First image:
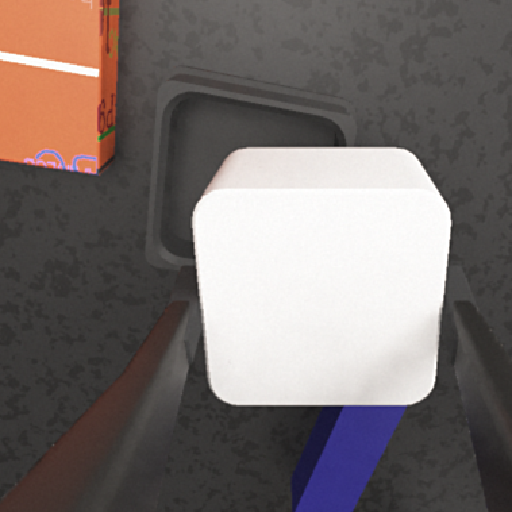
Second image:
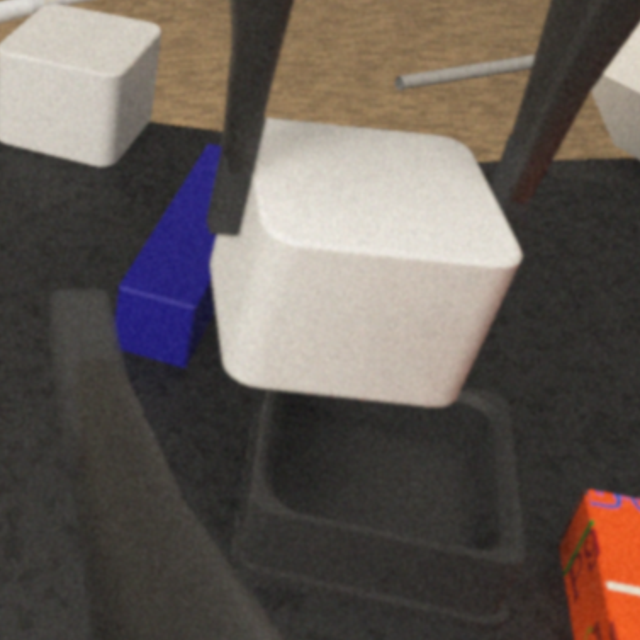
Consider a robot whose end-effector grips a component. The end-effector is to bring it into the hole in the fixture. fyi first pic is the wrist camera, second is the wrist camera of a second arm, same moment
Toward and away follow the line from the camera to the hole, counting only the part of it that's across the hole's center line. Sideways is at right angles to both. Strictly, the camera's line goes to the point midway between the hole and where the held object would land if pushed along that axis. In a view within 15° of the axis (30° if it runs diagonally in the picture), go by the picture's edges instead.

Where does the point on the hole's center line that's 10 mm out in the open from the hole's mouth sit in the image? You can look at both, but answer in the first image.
(245, 204)

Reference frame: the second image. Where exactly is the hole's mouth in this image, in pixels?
(387, 448)

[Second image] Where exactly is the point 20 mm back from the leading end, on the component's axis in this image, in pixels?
(351, 251)

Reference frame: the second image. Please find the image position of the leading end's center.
(325, 325)

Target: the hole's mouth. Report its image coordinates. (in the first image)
(247, 194)

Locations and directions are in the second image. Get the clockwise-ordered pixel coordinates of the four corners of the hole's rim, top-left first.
(287, 363), (493, 401), (506, 550), (271, 500)

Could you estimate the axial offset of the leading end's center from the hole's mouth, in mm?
33

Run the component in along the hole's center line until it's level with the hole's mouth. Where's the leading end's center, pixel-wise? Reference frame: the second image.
(297, 433)

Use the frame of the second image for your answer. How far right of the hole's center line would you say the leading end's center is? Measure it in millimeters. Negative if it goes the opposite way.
-20

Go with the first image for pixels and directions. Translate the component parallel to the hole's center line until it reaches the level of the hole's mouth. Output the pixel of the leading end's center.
(314, 203)

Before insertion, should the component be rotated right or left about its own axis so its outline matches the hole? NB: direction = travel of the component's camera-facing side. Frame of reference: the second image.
left

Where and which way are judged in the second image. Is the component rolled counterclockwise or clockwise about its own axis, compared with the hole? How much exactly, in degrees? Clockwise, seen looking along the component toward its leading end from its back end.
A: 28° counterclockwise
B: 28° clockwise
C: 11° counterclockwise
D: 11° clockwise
C

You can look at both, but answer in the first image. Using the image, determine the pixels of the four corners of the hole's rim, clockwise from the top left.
(171, 94), (344, 127), (311, 280), (156, 256)

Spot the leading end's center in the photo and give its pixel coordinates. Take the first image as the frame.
(321, 242)

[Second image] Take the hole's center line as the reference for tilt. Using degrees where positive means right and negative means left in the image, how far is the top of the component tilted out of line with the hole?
4°

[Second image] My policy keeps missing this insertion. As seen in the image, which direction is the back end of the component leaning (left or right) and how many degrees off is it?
Right, 4 degrees

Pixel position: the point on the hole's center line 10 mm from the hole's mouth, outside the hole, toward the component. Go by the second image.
(397, 417)

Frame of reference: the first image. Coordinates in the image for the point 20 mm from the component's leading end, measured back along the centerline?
(321, 275)

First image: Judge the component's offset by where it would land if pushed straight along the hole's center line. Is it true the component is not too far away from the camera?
No

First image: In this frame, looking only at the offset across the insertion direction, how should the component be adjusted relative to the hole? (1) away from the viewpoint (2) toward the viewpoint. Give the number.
2
